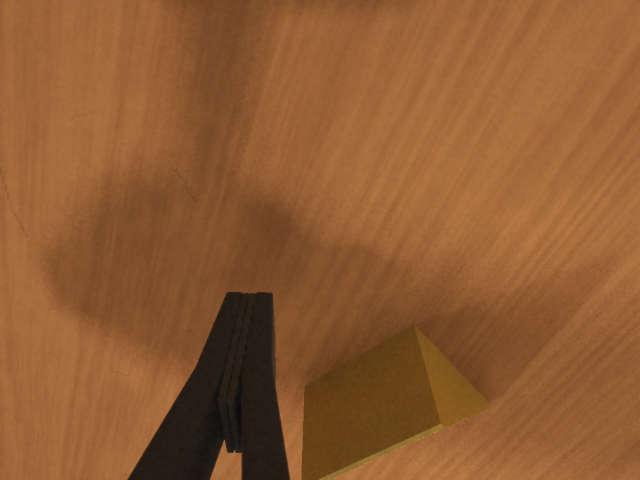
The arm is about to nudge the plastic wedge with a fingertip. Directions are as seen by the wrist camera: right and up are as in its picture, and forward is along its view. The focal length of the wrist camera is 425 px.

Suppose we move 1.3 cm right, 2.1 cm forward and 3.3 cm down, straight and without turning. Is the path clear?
No.

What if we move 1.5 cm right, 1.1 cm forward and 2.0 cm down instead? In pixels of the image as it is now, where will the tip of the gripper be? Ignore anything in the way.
[313, 381]

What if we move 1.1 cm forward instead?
[257, 310]
